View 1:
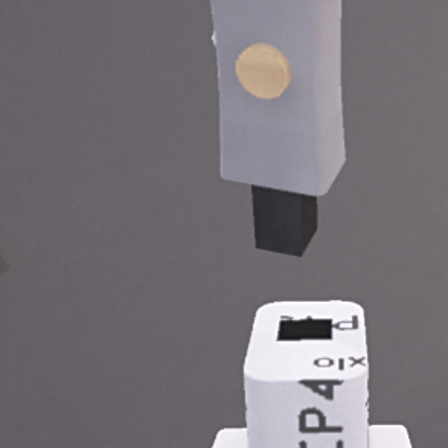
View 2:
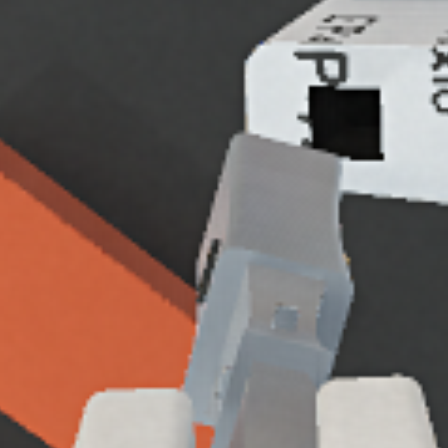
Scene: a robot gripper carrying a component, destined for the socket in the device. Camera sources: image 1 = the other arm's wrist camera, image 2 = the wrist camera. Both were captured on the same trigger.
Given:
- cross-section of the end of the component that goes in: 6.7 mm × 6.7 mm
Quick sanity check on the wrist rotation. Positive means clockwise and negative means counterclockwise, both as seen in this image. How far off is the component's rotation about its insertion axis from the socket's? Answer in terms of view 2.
17°

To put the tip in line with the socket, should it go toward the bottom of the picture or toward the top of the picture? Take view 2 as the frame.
Up

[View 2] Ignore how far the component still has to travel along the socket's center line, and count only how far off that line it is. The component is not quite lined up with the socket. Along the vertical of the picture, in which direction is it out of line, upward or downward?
Downward
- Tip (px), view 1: (287, 239)
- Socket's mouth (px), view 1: (305, 329)
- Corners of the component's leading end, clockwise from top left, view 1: (273, 222), (317, 230), (302, 258), (255, 249)
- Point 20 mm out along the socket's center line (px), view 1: (301, 189)
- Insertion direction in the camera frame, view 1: [-0.01, 0.95, 0.32]
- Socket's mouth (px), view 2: (345, 123)
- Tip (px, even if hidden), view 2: (271, 179)
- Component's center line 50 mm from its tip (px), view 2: (265, 376)
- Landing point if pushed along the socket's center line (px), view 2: (310, 144)
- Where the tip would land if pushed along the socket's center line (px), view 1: (289, 318)
